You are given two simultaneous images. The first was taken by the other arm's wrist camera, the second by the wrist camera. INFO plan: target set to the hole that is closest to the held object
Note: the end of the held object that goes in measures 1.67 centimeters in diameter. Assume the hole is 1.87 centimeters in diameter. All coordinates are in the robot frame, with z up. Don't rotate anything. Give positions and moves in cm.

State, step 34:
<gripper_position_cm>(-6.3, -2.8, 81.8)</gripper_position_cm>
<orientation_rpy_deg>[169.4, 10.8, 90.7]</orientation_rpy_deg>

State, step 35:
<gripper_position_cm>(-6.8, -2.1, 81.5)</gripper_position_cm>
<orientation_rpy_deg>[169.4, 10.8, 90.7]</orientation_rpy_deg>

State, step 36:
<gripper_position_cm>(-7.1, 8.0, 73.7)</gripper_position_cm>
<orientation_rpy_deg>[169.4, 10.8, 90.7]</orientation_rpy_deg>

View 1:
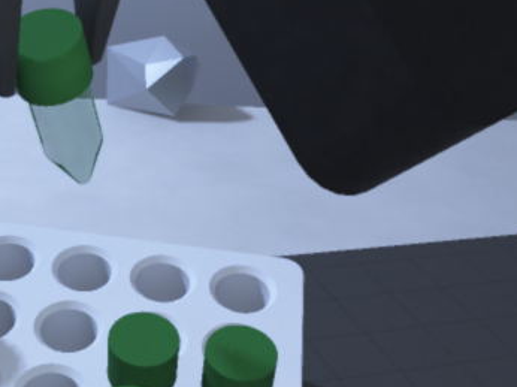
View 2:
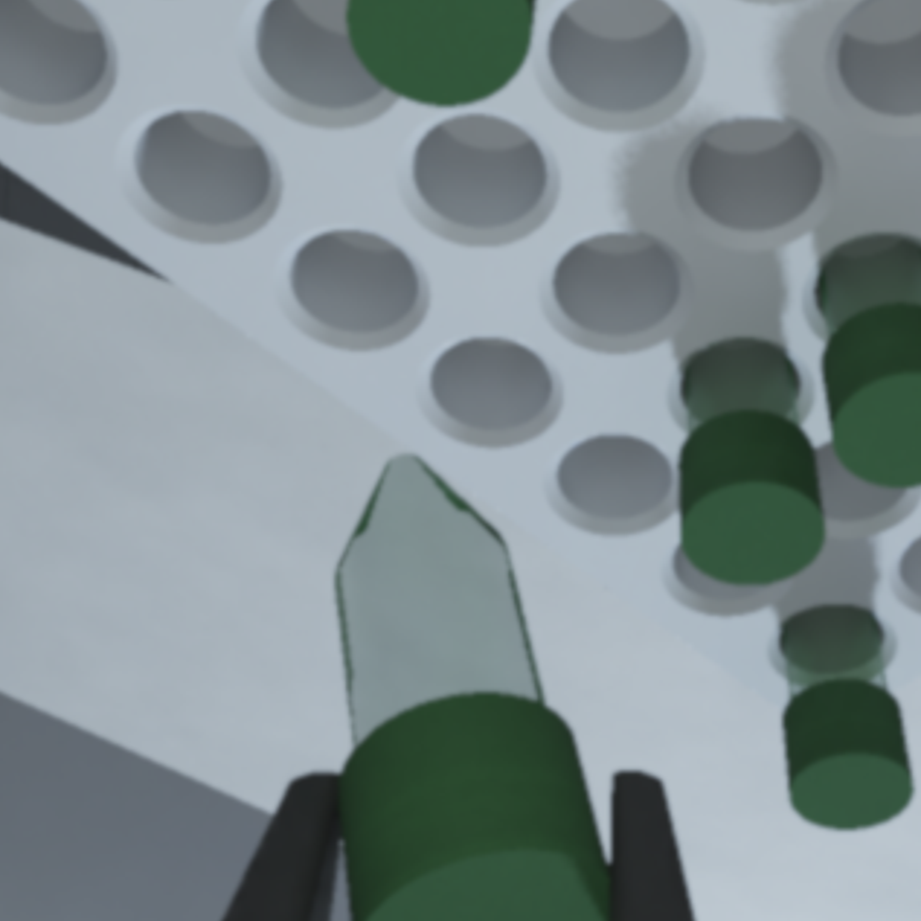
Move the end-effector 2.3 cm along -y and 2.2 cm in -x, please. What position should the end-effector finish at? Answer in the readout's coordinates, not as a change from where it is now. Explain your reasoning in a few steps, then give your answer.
Now at (-7.1, 8.0, 73.7)
Move by (-2.2, -2.3, 0.0)
x: -7.1 - 2.2 = -9.3
y: 8.0 - 2.3 = 5.7
z: 73.7 + 0.0 = 73.7
So: (-9.3, 5.7, 73.7)
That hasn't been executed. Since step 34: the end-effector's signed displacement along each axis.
(-0.8, 10.8, -8.1)
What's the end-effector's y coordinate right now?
8.0 cm
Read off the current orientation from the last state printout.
[169.4, 10.8, 90.7]
